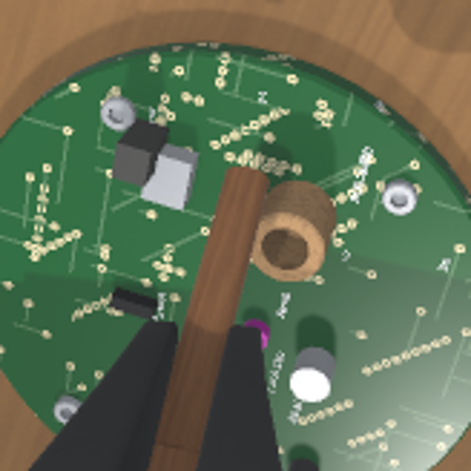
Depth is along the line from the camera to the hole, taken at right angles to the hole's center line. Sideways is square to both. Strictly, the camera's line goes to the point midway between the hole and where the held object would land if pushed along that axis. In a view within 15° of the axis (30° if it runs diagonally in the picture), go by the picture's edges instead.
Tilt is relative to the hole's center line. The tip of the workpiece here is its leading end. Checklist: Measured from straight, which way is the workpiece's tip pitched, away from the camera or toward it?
The tip is pitched 30° toward the camera.
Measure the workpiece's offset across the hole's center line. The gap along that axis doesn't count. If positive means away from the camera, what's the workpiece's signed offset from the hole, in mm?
-11.1 mm
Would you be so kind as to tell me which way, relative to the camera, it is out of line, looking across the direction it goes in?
Toward the camera
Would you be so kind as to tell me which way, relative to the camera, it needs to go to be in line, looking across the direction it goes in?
Away from the camera
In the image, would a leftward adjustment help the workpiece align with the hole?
No
